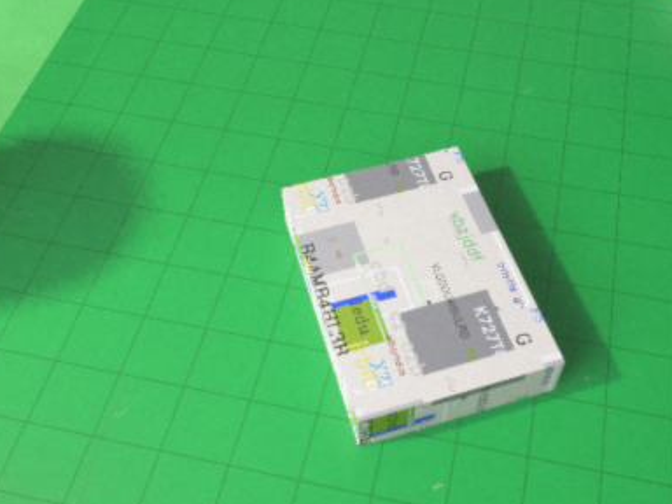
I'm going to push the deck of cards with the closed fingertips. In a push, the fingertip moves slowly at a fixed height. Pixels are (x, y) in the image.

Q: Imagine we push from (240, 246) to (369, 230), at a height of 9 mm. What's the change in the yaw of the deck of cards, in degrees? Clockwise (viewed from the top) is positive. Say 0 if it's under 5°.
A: 26
